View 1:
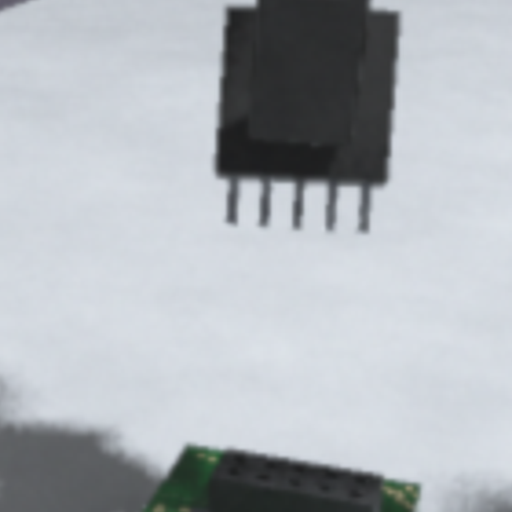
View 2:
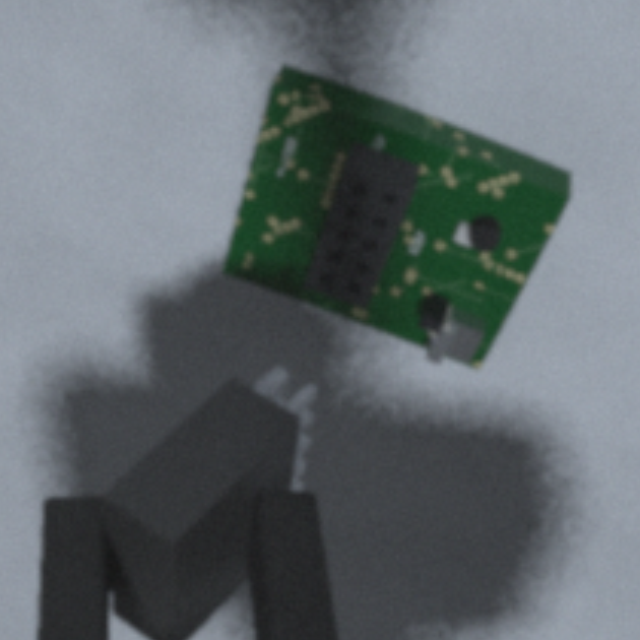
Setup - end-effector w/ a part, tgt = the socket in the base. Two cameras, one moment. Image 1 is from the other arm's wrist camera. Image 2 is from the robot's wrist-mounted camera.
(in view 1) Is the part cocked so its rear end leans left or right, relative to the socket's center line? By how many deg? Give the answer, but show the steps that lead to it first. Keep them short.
Tip at (296, 228)
10 mm back along its center line: (301, 164)
If it were straight, that would be at (302, 166)
The difference has a component of 1.1 px left
At about 6.54 px/mm, that's 1.1 / 6.54 = 0.2 mm
Its rear end leans asin(0.2 / 10) = 1° that way, so its tip points right
Final answer: left, 1 degree
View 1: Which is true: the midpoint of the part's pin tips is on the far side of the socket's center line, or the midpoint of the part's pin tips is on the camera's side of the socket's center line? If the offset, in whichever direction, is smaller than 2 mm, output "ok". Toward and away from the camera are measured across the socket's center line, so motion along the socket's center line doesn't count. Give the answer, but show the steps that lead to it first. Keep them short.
View 1: tip at (296, 228), socket at (297, 475)
View 2: tip at (291, 431), socket at (356, 241)
Let g be the gap along the axis, d the offset away from view 1's camera, and s the offset to the right in view 1
s ≈ -3.7 mm
In view 1 it looks 38.4 mm out along the axis: 0.89 g + 0.45 d = 38.4
In view 2 it looks -0.1 mm across the axis (right is positive): -0.99 d - 0.14 s = -0.1
Solving: g = 42.8 mm, d = 0.6 mm
Final answer: ok
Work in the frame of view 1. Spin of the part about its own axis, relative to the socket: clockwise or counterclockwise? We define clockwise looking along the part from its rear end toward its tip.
counterclockwise
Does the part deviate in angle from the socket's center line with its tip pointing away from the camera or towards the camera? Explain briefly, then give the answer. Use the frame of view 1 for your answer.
If it were straight, the part would be seen about 72° from end-on
It's seen about 93° from end-on
Its rear end leans 93 - 72 = 21° away from the camera, so its tip points towards the camera
Final answer: towards
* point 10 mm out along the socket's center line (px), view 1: (302, 421)
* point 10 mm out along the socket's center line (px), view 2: (345, 276)
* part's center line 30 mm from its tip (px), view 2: (156, 565)
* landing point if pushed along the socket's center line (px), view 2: (350, 257)
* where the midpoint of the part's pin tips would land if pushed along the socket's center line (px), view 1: (275, 471)
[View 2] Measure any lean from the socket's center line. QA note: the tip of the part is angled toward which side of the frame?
Right
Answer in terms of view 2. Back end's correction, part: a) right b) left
a
